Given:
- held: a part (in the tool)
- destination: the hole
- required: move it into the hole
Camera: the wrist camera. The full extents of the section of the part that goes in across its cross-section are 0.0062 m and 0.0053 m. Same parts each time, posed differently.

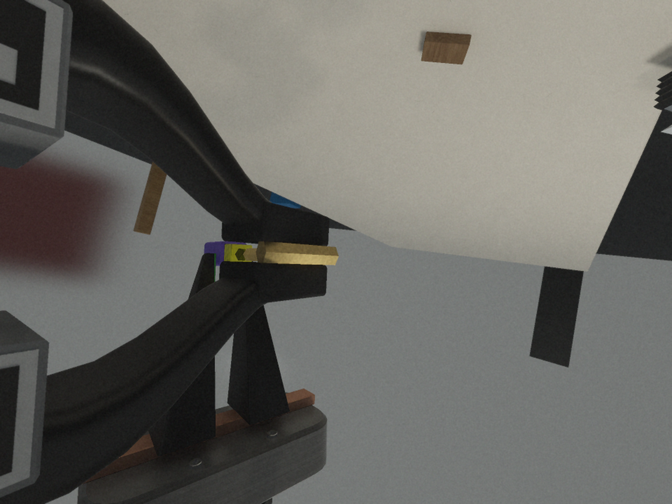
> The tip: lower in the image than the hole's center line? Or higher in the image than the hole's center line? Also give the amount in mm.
Higher, 0.1 mm
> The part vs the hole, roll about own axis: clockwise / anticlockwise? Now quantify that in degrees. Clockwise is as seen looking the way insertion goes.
0°
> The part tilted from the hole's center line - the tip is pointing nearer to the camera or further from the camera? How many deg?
Further, 2°

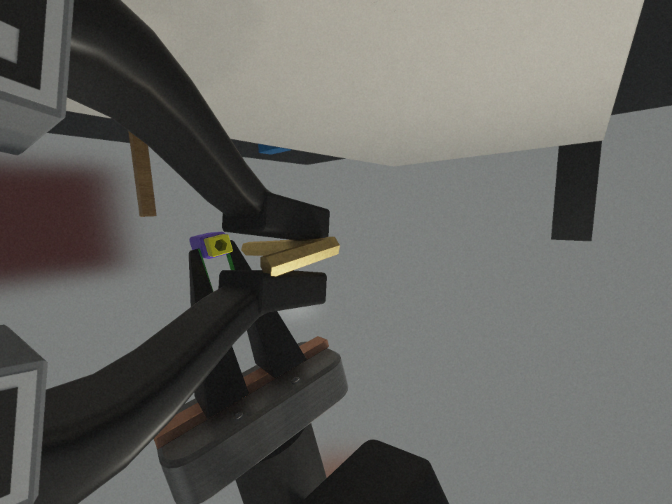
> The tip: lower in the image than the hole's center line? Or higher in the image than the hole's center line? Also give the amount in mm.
Lower, 1.1 mm
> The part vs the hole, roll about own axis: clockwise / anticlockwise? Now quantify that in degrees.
Clockwise, 1°
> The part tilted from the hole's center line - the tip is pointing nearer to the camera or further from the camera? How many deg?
Nearer, 2°
